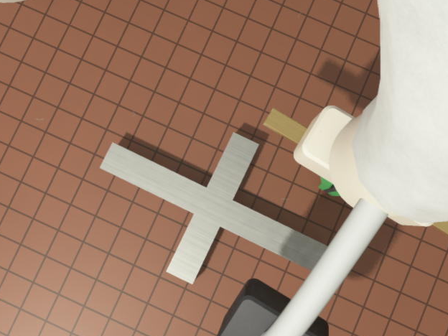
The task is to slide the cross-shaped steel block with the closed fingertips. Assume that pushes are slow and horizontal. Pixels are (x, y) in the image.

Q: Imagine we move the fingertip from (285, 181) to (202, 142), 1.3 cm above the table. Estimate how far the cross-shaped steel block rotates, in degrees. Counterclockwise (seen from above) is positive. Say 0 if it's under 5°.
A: 33
